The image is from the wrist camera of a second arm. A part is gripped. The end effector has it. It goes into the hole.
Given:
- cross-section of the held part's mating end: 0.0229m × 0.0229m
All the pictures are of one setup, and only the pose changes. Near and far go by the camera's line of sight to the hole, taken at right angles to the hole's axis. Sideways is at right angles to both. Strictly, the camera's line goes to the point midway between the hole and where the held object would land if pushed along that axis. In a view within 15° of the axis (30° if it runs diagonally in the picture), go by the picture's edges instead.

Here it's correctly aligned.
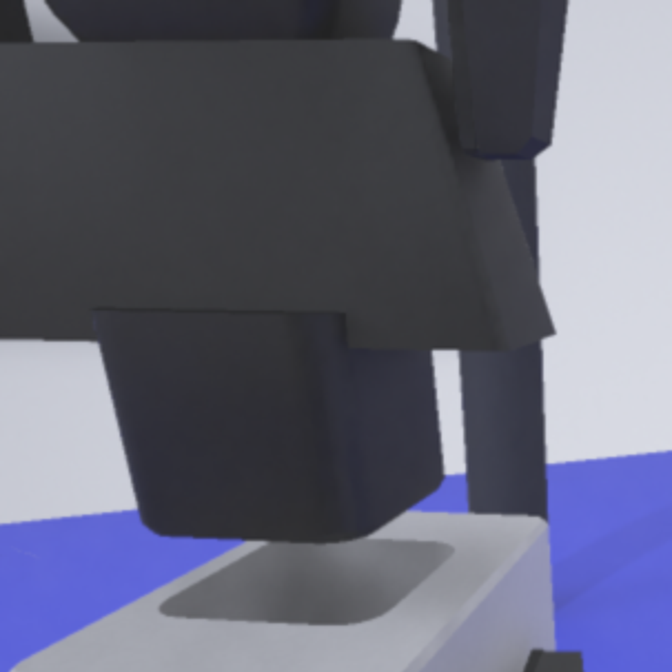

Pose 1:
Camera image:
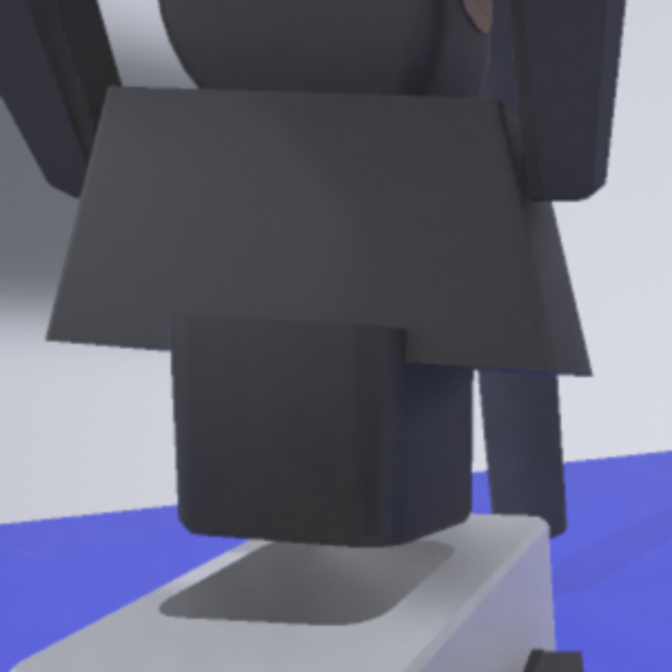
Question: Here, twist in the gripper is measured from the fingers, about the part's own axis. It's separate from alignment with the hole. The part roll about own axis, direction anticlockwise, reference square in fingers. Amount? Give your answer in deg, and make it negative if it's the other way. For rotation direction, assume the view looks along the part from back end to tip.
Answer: 0

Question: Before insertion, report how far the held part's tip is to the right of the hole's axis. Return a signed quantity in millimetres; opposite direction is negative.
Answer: 3

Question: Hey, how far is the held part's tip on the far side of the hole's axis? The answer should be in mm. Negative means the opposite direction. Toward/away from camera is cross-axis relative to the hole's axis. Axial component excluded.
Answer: 0

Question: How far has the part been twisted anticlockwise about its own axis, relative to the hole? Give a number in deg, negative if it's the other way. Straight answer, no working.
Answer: 0

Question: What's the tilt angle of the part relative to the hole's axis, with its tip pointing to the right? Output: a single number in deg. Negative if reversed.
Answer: -7

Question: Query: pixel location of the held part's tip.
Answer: (339, 524)

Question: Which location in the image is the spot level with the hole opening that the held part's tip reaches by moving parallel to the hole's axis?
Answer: (346, 570)

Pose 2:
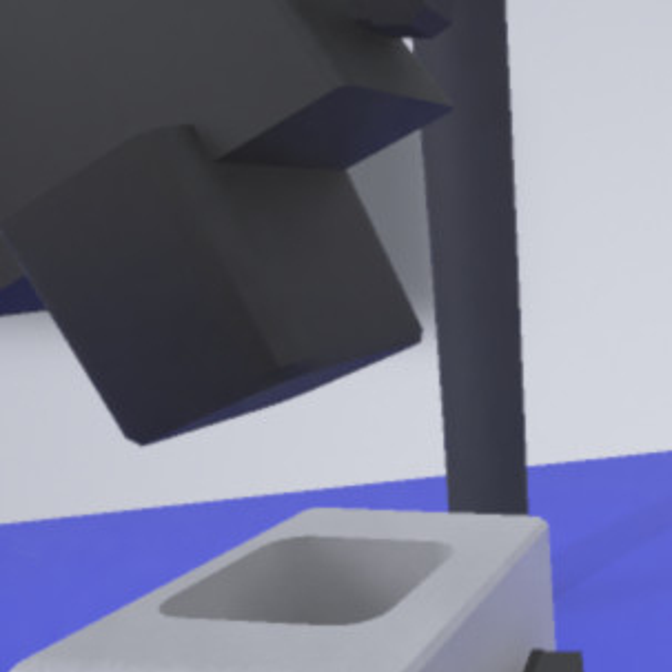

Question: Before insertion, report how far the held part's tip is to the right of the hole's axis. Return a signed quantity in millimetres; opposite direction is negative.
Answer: 0

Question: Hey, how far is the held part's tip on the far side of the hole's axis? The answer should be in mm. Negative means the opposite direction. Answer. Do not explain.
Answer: 0

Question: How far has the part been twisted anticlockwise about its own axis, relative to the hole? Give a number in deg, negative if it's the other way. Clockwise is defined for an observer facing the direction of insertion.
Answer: -8

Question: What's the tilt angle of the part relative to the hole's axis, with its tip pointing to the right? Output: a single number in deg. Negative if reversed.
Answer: 18

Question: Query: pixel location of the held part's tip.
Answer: (290, 391)

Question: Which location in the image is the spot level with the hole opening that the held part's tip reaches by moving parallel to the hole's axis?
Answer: (320, 574)

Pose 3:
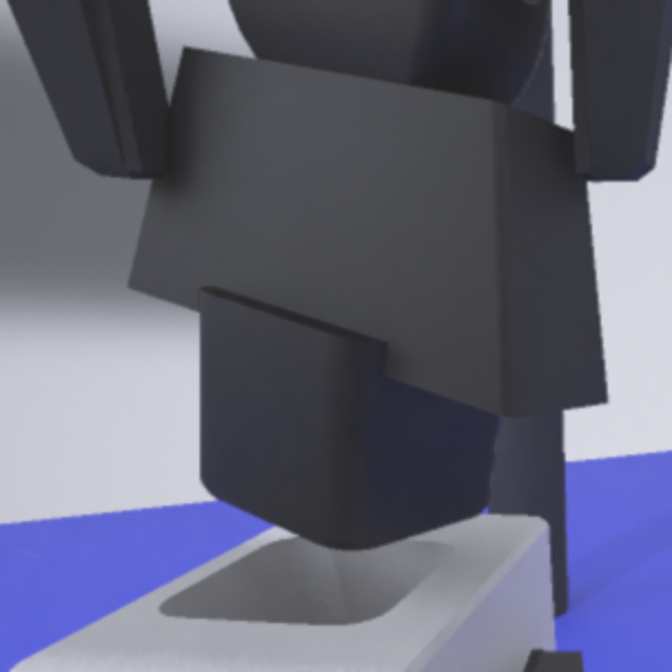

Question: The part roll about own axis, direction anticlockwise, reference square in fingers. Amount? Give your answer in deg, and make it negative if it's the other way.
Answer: -19

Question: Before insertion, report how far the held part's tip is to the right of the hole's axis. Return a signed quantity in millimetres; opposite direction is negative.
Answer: 4

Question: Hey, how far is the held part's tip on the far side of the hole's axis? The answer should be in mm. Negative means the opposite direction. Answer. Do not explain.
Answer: 3

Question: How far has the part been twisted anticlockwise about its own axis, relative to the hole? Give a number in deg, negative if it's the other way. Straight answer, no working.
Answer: -20

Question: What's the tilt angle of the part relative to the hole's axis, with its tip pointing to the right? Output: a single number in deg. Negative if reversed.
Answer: -10

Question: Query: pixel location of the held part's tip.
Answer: (353, 500)

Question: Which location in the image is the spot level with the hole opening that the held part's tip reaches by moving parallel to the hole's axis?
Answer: (362, 559)

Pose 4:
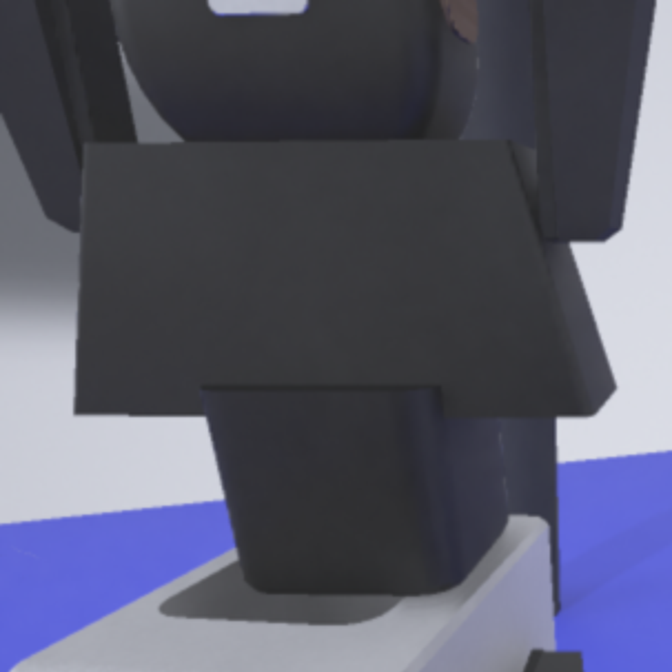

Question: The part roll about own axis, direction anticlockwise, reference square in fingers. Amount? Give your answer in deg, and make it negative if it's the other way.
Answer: 3

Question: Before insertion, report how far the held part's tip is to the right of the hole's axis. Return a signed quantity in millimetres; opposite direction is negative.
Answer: 7

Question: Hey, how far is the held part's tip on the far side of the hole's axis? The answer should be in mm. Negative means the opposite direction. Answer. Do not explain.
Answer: 1

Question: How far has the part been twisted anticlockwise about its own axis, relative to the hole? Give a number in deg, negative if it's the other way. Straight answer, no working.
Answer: 3

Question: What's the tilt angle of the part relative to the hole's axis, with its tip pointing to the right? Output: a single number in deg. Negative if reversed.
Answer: 1

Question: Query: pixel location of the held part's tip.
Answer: (389, 554)

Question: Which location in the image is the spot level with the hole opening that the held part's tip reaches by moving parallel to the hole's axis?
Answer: (390, 563)

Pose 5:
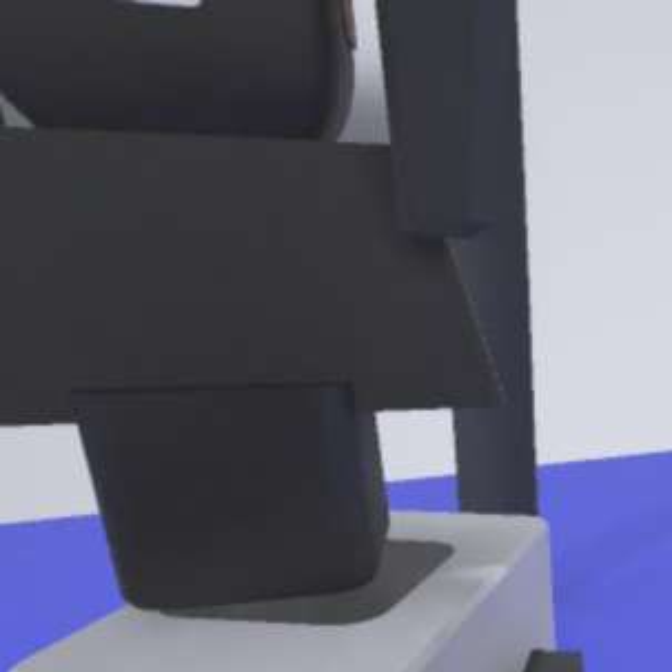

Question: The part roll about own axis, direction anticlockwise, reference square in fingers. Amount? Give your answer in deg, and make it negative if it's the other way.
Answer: 22

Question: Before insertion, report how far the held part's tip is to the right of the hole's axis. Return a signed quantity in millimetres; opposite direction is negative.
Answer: -4

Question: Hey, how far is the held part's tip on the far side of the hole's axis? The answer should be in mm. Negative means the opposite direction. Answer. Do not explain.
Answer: 3

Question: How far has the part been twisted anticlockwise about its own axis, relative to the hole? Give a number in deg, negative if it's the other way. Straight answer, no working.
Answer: 22

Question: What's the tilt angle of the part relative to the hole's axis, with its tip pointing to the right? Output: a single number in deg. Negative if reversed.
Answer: 0

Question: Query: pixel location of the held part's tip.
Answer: (273, 562)

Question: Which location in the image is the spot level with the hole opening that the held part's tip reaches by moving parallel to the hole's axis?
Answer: (275, 572)

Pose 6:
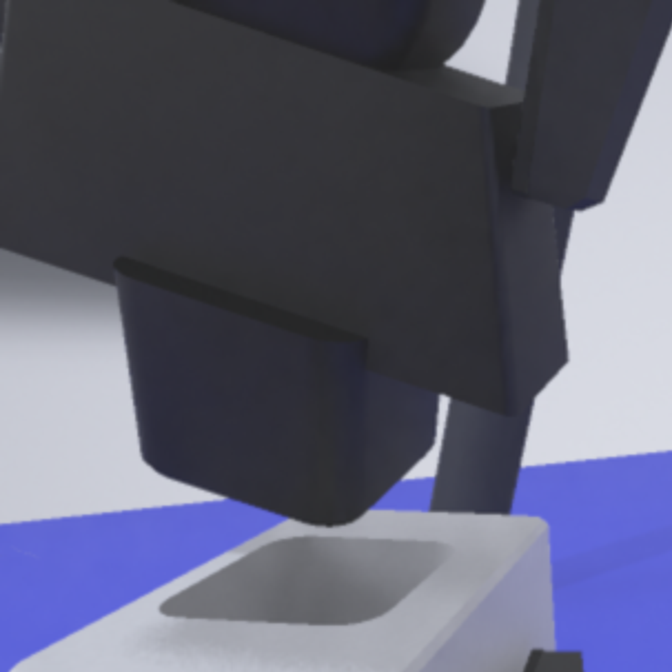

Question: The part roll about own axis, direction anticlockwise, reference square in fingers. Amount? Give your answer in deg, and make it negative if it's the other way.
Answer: 1

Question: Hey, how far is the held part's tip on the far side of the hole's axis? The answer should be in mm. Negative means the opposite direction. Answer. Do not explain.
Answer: 7

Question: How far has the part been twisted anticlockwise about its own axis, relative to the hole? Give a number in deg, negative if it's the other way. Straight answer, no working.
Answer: -2

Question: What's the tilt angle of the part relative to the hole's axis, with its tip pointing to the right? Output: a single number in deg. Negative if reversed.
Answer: -6

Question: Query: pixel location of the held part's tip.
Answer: (302, 453)

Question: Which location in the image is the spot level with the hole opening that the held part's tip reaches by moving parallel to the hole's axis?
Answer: (318, 555)
